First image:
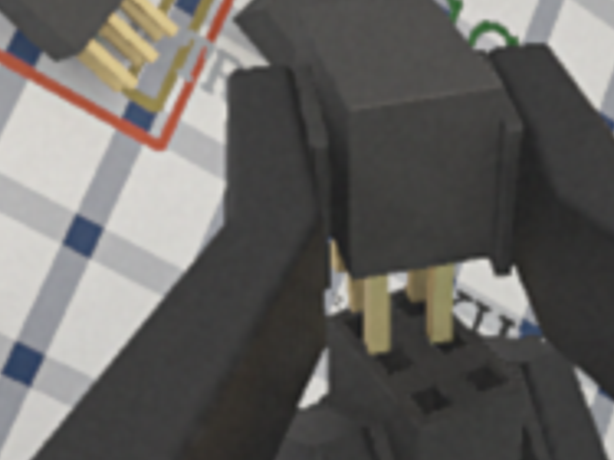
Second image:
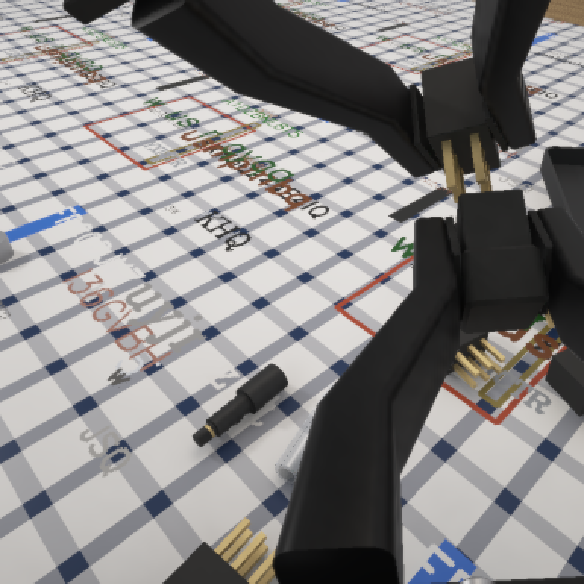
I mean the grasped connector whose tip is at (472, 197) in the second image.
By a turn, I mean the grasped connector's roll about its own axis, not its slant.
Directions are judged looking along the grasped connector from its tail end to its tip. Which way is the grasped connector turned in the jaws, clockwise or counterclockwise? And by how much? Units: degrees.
Counterclockwise, 8°

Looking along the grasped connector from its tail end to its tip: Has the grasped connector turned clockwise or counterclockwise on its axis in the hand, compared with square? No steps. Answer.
Counterclockwise

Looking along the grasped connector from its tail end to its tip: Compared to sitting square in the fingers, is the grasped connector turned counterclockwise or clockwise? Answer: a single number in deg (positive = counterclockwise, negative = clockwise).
8

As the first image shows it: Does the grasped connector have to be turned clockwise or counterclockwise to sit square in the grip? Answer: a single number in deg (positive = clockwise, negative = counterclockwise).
8

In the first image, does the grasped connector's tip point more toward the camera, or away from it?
Away
